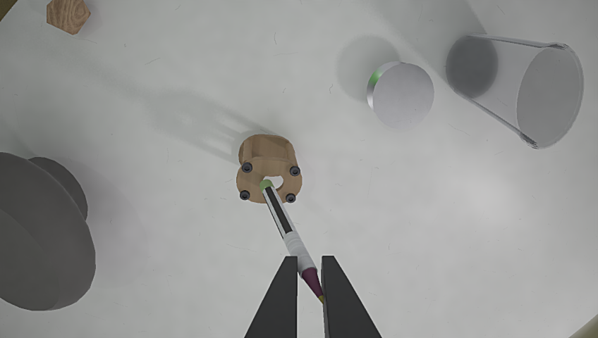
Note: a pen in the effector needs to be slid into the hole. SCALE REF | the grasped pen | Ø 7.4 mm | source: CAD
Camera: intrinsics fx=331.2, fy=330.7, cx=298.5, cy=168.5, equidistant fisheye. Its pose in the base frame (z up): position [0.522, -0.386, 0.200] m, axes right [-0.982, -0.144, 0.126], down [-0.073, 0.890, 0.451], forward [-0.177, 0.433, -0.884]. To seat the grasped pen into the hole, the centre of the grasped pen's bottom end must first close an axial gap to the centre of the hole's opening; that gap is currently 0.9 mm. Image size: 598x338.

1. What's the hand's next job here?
Tilt the pen's tail end 11 degrees left and 3 degrees towards the camera, pivoting on its leading end. Shift the pen 4 mm right. Then push it straight in.
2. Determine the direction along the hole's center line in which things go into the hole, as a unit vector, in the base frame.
[0.00, 0.00, -1.00]
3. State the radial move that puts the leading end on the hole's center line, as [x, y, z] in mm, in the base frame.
[-4.3, -0.5, 0.0]
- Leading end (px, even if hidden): [265, 184]
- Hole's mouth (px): [273, 183]
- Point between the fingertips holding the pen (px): [309, 266]
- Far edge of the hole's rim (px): [273, 192]
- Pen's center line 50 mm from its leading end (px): [292, 241]
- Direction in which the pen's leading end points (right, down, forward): [-0.32, -0.46, 0.83]
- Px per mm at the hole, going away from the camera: 1.5
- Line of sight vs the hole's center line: 29 degrees
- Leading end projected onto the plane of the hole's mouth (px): [265, 183]
